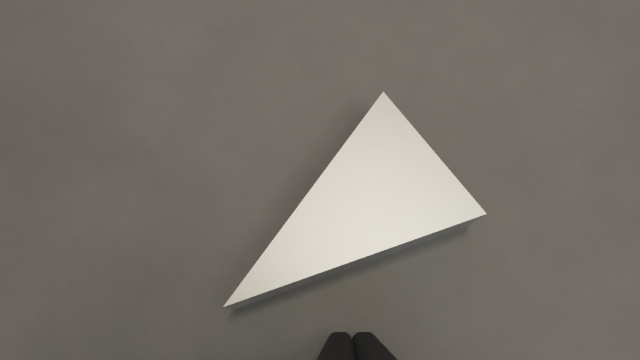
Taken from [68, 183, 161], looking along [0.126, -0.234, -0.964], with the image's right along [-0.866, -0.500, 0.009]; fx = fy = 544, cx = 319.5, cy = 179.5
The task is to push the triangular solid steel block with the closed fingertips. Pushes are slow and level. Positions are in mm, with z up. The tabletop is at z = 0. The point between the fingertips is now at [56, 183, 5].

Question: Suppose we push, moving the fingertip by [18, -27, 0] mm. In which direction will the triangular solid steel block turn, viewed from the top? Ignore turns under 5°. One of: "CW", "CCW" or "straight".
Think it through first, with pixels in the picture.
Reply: The push goes from [351, 350] to [344, 232].
In the picture, it goes mostly up.
The center of mass is at [364, 207].
The push's line passes left of the center of mass.
Pushing up, left of the center of mass, turns it clockwise.
Answer: CW
